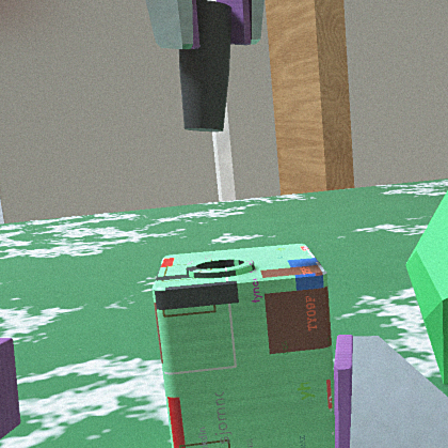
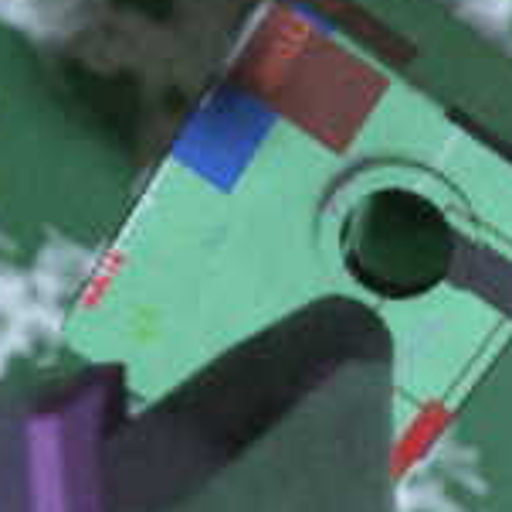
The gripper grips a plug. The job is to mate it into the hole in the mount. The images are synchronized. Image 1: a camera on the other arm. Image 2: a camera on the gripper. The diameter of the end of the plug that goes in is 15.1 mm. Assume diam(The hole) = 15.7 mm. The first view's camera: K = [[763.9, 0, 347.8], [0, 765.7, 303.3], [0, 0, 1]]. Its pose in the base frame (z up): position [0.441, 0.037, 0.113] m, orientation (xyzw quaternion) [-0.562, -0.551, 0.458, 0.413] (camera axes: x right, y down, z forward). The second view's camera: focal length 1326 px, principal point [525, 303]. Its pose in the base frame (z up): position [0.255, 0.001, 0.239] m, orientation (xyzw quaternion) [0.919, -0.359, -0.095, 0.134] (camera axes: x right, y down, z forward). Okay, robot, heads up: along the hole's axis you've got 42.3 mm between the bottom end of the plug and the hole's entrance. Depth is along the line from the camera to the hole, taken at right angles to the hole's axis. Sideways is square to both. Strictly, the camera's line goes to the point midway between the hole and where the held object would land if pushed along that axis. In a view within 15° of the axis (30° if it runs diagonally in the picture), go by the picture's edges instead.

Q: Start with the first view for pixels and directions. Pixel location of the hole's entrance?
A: [220, 264]
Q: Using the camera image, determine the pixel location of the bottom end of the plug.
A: [203, 130]
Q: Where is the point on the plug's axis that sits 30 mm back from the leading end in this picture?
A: [204, 28]
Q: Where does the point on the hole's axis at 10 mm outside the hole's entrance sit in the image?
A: [217, 233]
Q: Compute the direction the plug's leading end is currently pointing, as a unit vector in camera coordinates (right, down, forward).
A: [-0.04, 0.99, 0.14]
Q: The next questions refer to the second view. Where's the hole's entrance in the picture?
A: [396, 244]
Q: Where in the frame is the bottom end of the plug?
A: [341, 348]
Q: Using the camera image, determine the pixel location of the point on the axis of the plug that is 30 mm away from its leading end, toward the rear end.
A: [216, 473]
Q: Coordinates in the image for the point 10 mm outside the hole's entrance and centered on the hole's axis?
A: [382, 266]
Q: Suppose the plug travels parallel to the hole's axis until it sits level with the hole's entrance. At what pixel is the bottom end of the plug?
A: [407, 238]
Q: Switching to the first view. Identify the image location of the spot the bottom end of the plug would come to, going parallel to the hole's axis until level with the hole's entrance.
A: [217, 265]
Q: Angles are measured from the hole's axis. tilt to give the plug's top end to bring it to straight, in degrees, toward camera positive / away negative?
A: +5°
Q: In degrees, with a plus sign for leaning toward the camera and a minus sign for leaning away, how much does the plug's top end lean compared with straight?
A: -5°
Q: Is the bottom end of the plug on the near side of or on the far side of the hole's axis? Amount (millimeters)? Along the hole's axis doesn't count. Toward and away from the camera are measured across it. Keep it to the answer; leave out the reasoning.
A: Near side, 1.6 mm
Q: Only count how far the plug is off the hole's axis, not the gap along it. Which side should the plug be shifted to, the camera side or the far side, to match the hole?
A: The far side, 1.6 mm.
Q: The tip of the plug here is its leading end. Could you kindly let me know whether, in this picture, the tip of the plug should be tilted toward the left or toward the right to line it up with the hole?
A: The tip should be tilted toward the right.
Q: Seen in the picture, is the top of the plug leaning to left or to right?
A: right
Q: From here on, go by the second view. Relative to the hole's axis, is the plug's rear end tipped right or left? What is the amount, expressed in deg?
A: Left, 7°
